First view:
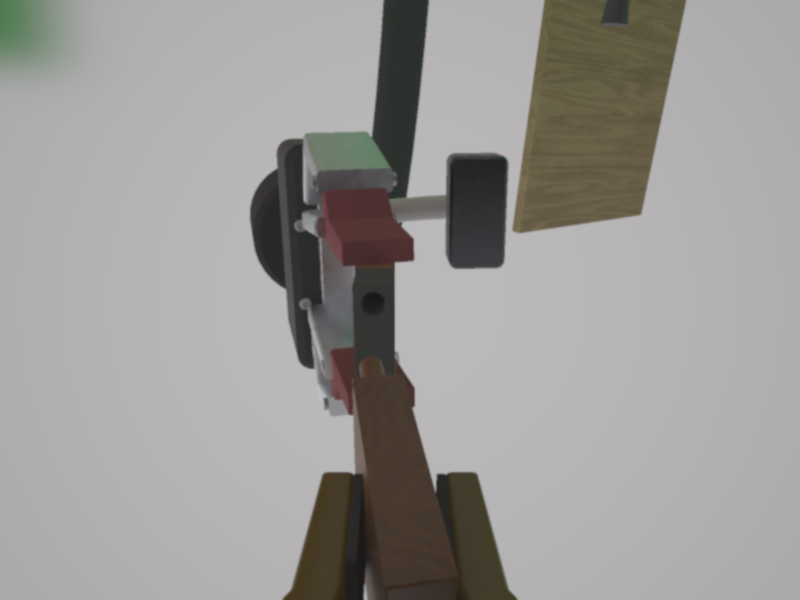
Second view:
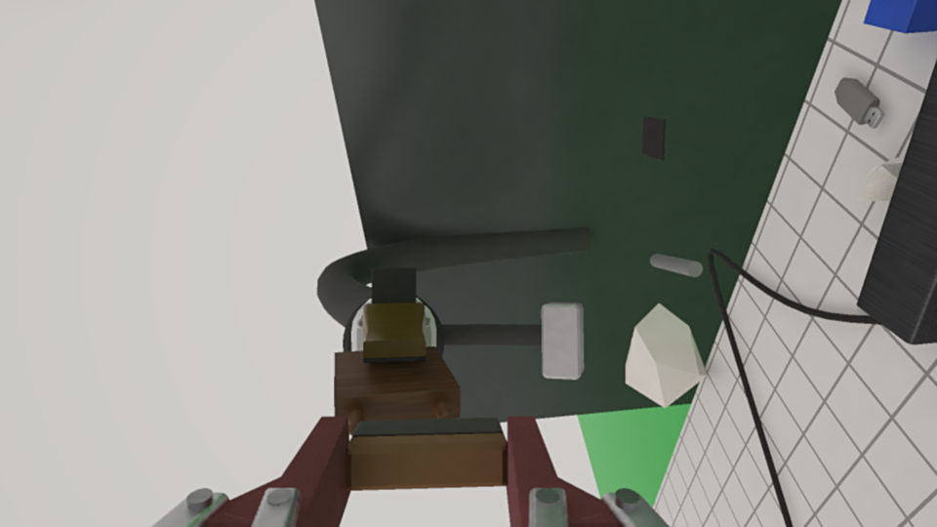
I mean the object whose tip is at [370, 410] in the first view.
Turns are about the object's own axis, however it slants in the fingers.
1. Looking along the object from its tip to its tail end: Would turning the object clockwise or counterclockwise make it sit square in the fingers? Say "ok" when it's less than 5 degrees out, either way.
ok
